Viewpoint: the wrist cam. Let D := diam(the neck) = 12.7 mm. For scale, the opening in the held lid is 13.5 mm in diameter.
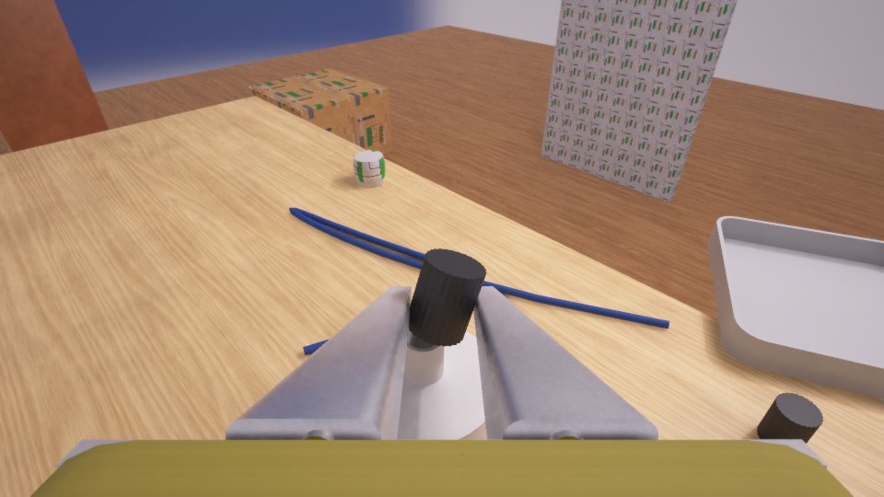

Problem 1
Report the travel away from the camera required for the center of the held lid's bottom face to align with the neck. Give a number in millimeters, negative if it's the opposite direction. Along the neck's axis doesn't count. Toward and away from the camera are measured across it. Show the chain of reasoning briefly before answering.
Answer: Lower end at (434, 328), neck at (423, 335)
Gap along the axis ≈ 6.4 mm
Pushed straight on, it lands at (435, 343)
Its miss has a component of 7.8 px toward the camera
Scale that way ≈ 2.45 px/mm
Offset = 7.8 / 2.45 = 3.2 mm
=> 3.2
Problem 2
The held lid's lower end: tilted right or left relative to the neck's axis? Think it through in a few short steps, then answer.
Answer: Lower end at (434, 328)
20 mm back along its center line: (454, 267)
If it were straight, that would be at (434, 274)
The difference has a component of 21.1 px right
At about 3.7 px/mm, that's 21.1 / 3.7 = 5.7 mm
Its tail end leans asin(5.7 / 20) = 17° that way, so its lower end points left
=> Left
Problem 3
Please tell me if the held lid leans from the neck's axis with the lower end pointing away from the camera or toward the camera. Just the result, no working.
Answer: Toward
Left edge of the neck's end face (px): (402, 336)
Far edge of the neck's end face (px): (423, 321)
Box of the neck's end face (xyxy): [402, 321, 444, 351]
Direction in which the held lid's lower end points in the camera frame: [-0.28, 0.89, 0.36]
